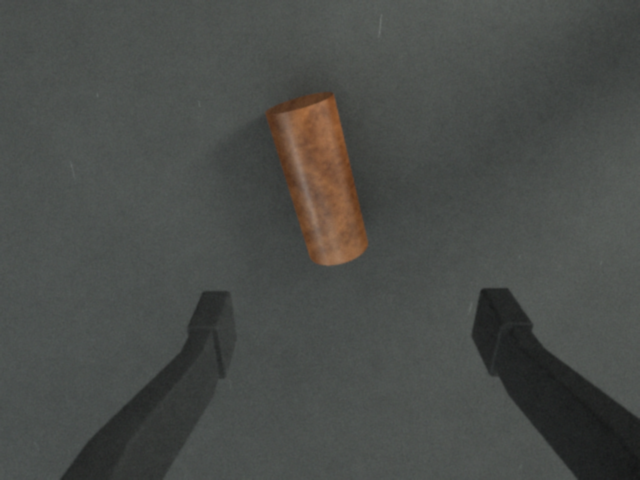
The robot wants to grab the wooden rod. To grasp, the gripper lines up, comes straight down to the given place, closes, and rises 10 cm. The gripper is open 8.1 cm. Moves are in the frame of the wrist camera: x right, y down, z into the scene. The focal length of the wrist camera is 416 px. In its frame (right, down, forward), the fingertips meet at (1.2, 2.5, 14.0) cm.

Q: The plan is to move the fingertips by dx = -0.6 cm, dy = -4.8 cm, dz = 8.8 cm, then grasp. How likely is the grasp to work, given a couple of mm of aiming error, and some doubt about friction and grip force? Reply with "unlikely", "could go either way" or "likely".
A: likely

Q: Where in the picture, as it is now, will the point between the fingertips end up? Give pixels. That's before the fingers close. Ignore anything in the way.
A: (330, 197)
